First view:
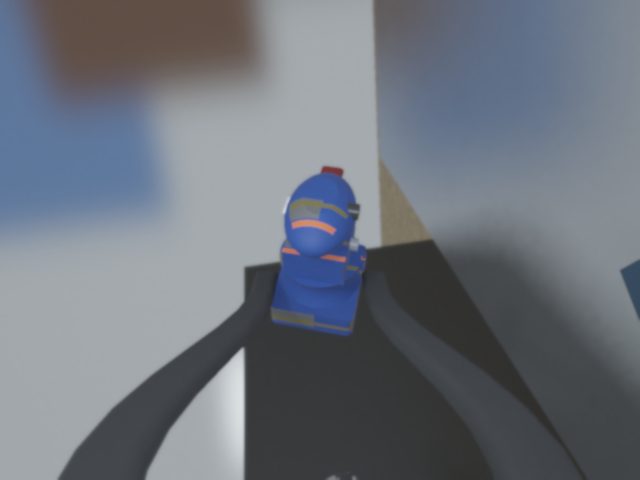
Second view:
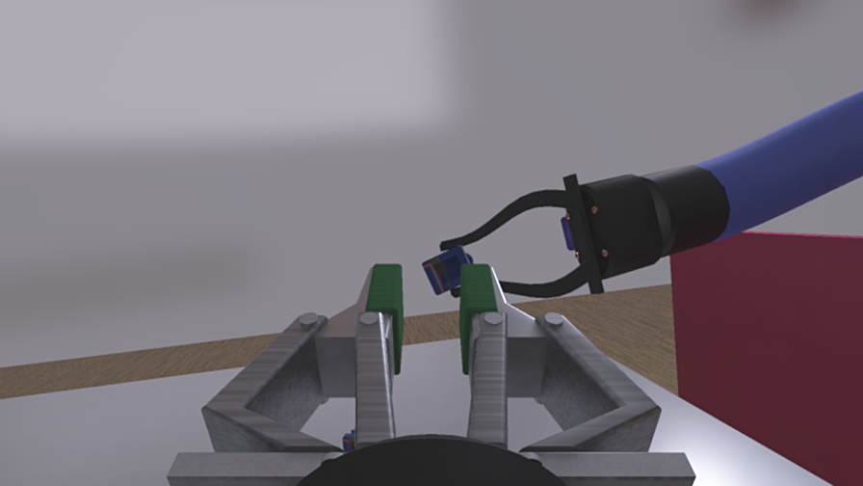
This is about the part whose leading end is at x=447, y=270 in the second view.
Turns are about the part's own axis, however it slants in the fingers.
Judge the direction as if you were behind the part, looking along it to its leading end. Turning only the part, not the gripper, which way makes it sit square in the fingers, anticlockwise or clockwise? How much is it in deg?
12 deg anticlockwise

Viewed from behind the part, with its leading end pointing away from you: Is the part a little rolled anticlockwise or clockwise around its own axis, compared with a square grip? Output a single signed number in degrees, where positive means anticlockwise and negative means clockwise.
-12

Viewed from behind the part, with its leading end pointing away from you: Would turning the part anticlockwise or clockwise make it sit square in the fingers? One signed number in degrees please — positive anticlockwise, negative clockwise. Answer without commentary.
12

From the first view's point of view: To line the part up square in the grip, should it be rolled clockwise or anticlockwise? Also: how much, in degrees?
12 deg anticlockwise
